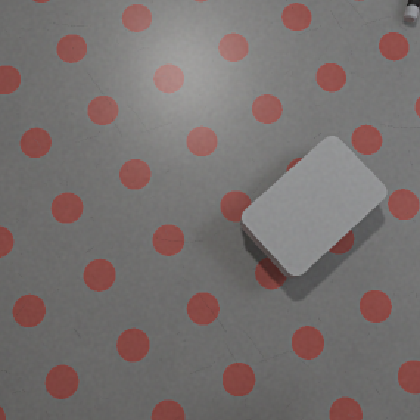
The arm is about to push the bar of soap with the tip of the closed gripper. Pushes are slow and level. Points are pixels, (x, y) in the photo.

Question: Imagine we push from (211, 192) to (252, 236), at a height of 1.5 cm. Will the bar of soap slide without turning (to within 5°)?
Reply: No
